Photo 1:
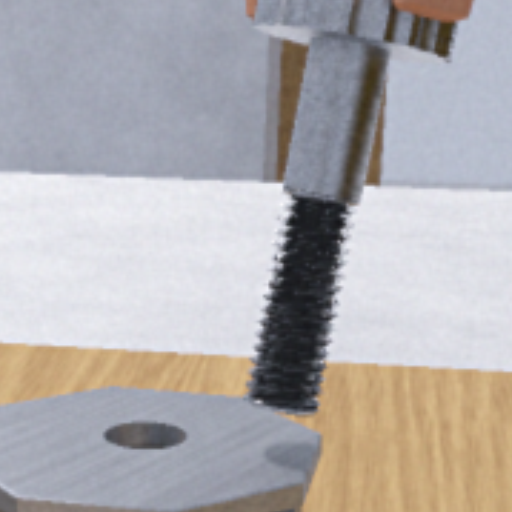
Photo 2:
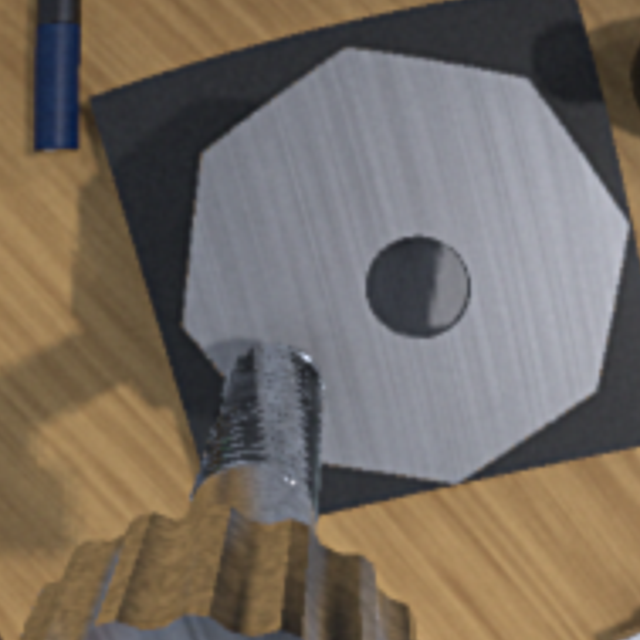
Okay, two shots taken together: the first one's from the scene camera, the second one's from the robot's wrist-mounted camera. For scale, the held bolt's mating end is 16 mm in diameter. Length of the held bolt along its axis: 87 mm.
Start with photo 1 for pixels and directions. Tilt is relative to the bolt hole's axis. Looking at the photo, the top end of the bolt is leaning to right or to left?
right
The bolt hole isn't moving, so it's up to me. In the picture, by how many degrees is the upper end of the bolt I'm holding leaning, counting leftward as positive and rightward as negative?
-9°
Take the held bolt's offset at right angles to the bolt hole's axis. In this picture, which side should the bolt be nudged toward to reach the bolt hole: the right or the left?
It should be nudged toward the left.
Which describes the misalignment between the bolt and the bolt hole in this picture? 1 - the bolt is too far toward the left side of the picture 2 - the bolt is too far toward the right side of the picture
2
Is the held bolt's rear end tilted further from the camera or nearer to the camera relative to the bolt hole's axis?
further
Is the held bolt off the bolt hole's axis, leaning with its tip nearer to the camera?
yes
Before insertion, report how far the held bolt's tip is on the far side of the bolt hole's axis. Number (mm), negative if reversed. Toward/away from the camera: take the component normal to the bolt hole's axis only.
-6
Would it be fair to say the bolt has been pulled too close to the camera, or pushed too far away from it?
pulled
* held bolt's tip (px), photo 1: (280, 407)
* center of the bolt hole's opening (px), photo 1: (145, 435)
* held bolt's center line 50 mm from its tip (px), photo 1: (329, 157)
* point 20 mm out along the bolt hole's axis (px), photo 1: (147, 341)
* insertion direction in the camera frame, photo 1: [-0.02, 0.95, 0.31]
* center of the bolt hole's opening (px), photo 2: (418, 287)
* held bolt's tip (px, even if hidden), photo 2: (275, 387)
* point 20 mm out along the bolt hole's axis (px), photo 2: (427, 296)
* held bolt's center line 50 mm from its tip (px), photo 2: (245, 557)
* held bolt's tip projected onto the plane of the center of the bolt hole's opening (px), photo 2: (279, 378)
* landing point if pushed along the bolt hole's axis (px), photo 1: (278, 448)
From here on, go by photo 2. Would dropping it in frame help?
No
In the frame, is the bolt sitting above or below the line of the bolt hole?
Below
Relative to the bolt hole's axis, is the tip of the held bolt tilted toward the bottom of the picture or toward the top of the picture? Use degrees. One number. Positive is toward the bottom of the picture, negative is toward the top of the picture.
-13
